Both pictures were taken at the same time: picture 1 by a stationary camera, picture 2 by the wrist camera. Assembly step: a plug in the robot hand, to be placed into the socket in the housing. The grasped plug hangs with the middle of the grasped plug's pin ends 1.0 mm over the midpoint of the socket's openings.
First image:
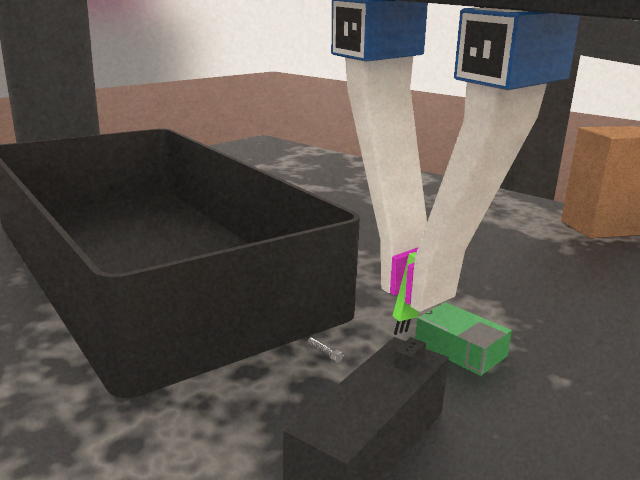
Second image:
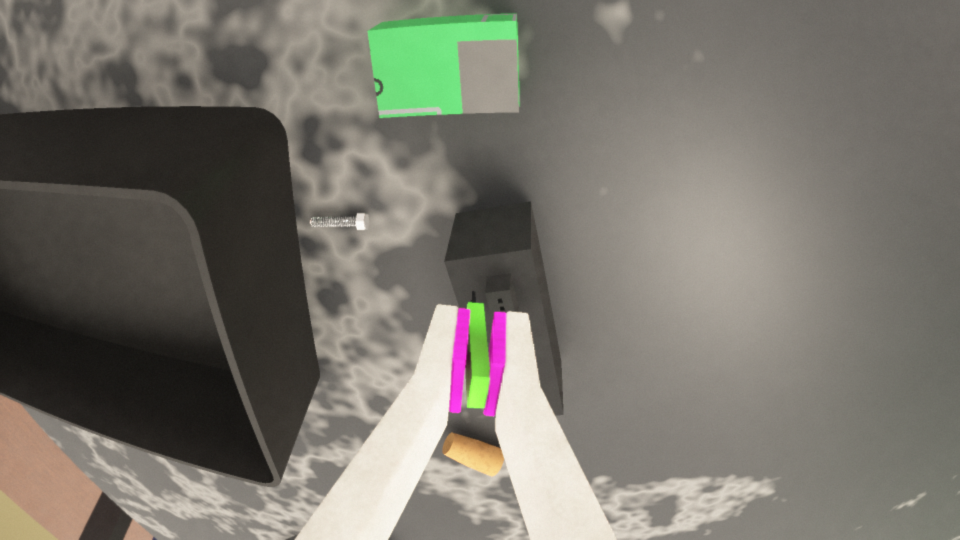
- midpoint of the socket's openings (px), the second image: [501, 308]

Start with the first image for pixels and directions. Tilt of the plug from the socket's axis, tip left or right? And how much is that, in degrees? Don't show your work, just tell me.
9 degrees left

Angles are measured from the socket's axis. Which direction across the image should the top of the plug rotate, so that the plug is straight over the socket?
Left
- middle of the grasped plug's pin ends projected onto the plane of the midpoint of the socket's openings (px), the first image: [400, 335]
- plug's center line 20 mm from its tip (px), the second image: [476, 356]

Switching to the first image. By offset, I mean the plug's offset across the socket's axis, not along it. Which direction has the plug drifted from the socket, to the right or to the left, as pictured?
It has drifted to the left.
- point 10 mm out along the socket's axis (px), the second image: [499, 337]
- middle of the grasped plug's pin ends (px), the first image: [400, 332]

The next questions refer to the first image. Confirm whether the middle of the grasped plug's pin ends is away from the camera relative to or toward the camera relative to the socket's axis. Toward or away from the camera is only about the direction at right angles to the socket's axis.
away

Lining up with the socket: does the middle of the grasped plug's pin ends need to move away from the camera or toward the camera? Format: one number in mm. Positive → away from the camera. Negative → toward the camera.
-6.7

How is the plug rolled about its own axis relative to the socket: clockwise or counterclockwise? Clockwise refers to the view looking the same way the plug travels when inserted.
clockwise

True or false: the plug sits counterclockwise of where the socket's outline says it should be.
False.
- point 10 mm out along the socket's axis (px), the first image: [413, 320]

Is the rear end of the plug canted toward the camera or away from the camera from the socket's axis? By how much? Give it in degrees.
1 degree toward
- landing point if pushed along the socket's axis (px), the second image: [472, 298]
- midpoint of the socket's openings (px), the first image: [410, 346]
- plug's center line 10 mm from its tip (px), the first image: [407, 308]
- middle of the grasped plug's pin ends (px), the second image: [472, 301]

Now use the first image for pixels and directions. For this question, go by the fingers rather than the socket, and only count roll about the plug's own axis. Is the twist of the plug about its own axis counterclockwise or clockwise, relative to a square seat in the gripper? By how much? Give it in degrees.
2 degrees clockwise
